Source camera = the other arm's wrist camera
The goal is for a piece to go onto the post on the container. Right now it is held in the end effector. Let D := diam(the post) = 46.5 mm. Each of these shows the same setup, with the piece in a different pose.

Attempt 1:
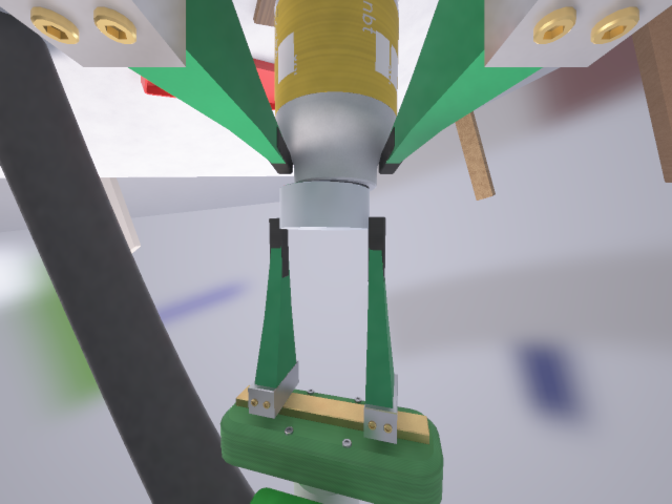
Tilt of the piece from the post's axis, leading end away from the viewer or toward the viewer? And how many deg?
0 deg

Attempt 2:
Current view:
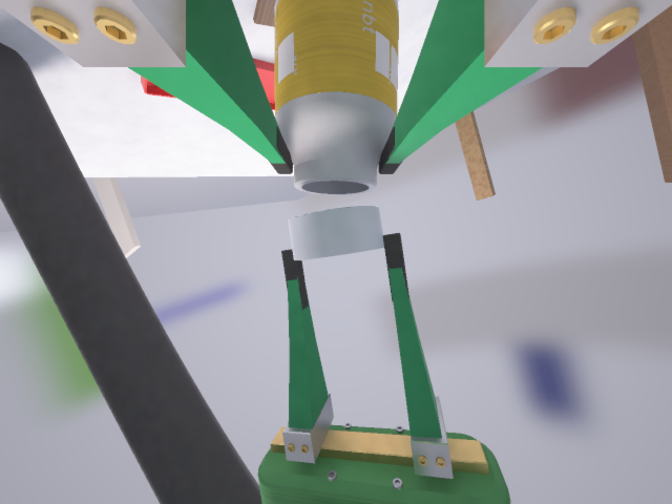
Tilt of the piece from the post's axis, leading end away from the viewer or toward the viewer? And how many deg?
2 deg away

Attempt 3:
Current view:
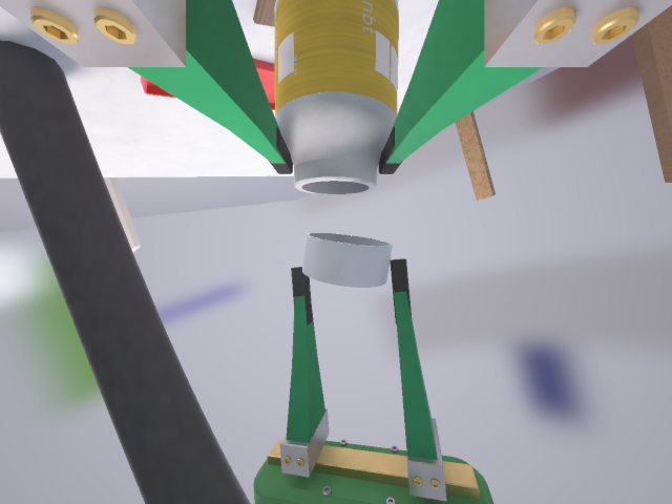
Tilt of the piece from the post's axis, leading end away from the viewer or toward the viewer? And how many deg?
6 deg toward

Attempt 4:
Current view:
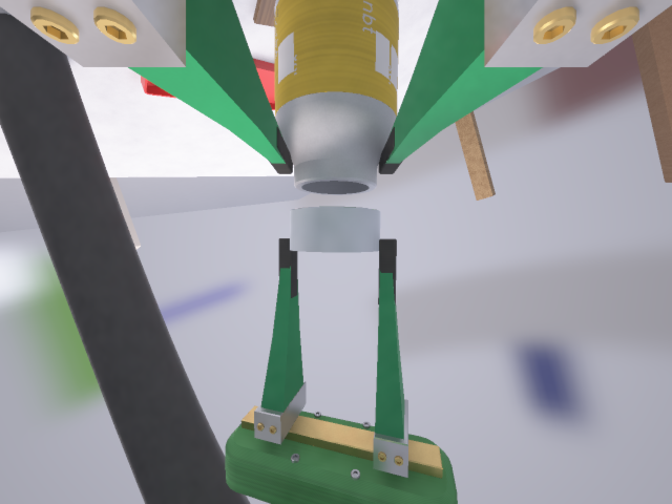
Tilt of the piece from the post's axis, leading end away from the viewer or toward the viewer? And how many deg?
0 deg

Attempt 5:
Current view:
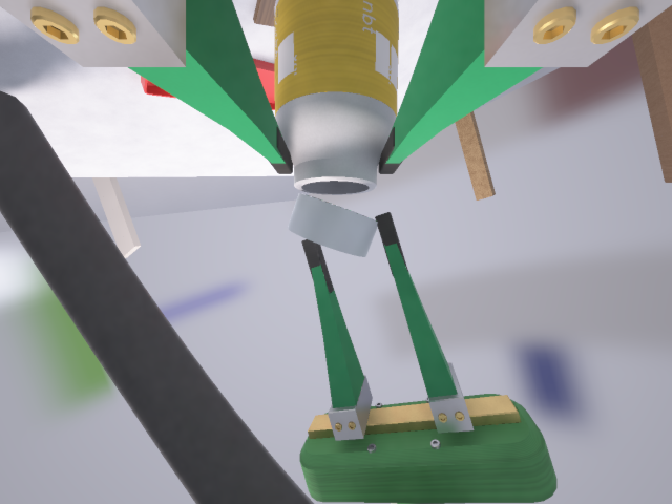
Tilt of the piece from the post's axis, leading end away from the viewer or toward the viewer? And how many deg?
5 deg toward

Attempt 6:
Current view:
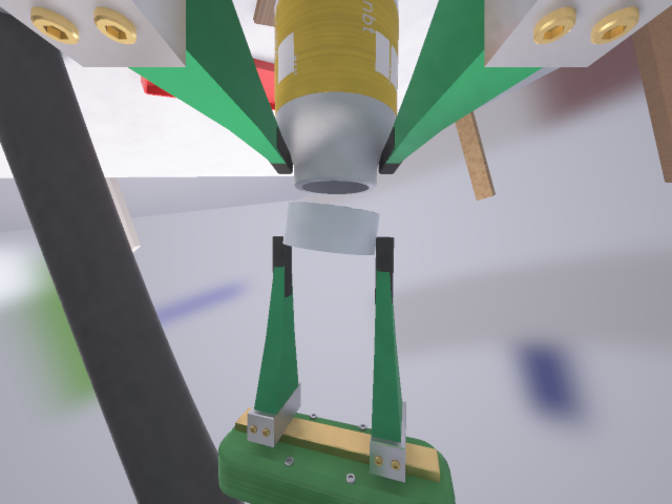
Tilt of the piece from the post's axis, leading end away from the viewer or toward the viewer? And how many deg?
2 deg toward

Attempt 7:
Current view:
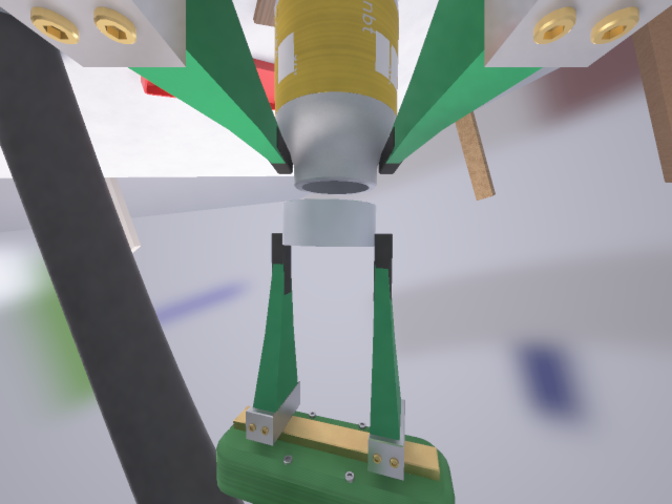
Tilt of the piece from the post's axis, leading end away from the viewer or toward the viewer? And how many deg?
0 deg
